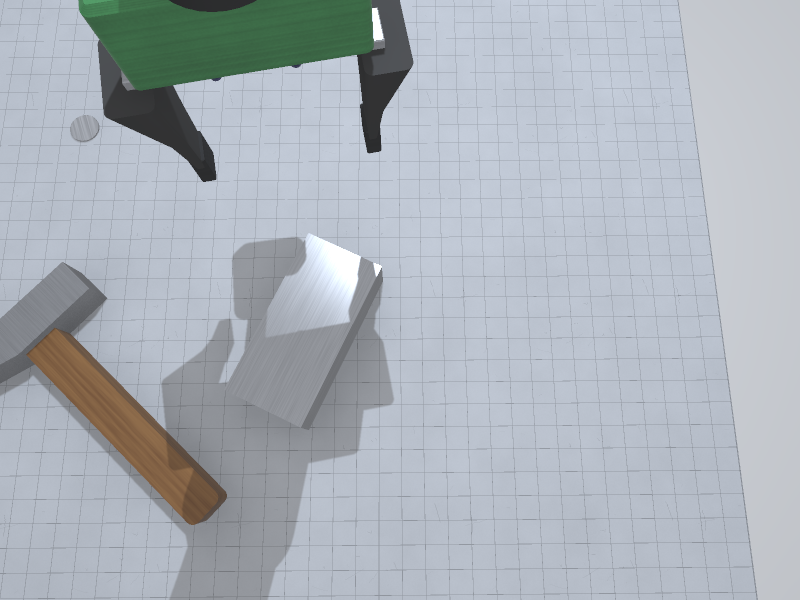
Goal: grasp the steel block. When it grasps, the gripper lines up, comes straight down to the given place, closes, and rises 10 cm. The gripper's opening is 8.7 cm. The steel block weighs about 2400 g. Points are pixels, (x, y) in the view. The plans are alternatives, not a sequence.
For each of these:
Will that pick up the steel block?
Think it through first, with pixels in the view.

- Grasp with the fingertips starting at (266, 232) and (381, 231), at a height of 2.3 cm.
Way in: clear.
The fingers overlap it by 1.6 cm from their tips.
They meet a corner or a slope.
That's too steep for friction to hold.
Answer: No

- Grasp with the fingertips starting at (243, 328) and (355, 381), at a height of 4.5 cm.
Way in: clear.
Between the pads: nothing. They close 0.5 cm short of it.
Answer: No
